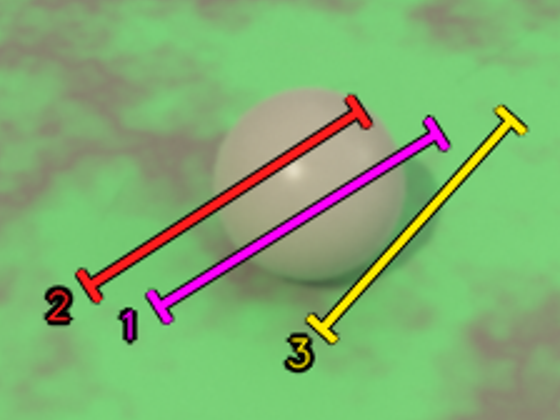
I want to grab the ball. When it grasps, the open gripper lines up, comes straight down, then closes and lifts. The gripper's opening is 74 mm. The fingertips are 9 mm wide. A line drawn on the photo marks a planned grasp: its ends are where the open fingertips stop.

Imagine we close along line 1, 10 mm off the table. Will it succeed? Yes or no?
Yes
